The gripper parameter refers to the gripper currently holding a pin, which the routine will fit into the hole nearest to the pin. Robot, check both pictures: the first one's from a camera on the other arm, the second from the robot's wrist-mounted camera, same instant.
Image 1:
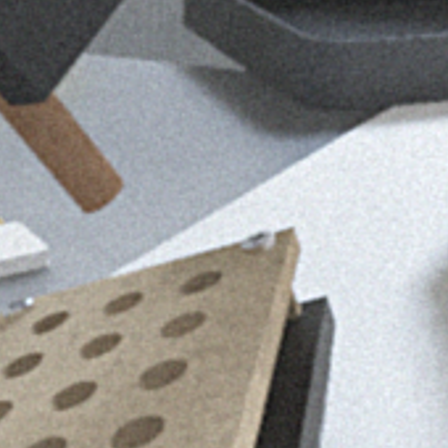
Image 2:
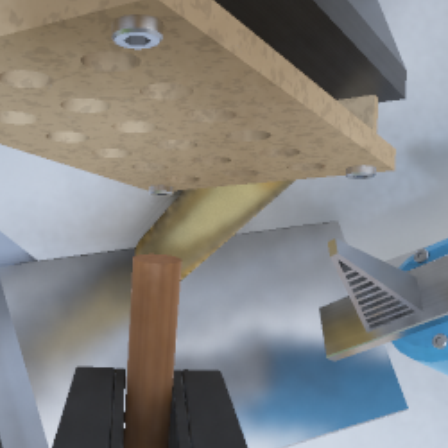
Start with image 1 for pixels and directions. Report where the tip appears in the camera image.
(103,195)

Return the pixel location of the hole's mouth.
(182,324)

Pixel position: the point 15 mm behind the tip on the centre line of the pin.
(36,114)

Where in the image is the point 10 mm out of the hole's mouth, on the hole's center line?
(158,269)

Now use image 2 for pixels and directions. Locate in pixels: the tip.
(157,258)

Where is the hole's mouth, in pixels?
(166,91)

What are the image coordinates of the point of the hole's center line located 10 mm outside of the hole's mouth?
(164,160)

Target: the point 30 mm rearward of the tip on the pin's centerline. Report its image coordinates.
(146,437)

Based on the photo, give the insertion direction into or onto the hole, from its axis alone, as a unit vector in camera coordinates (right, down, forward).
[0.03, -1.00, -0.05]

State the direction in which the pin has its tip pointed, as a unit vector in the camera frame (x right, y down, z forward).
[0.04, -0.94, -0.34]

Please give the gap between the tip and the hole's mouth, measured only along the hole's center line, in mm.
24 mm

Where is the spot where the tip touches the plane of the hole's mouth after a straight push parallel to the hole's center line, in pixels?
(162,98)

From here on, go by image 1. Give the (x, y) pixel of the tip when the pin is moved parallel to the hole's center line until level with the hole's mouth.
(165,336)

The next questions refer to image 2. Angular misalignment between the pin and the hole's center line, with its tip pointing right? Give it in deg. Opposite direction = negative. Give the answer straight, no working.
2

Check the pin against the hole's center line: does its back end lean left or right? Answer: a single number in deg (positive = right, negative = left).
-2

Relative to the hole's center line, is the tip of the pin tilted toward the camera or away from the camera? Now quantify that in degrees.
toward, 17 degrees

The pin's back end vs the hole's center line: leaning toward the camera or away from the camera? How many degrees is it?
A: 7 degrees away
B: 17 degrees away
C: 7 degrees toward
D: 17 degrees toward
B

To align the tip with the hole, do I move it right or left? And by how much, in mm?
right, 1 mm

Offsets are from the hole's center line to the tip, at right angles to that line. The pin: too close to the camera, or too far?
Too far

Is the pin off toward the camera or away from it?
away

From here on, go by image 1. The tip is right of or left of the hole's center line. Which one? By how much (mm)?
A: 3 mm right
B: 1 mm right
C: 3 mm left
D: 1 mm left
C

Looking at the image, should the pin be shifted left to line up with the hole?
No

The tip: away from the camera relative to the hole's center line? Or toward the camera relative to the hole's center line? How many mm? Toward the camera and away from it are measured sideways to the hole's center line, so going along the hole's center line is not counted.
toward, 2 mm
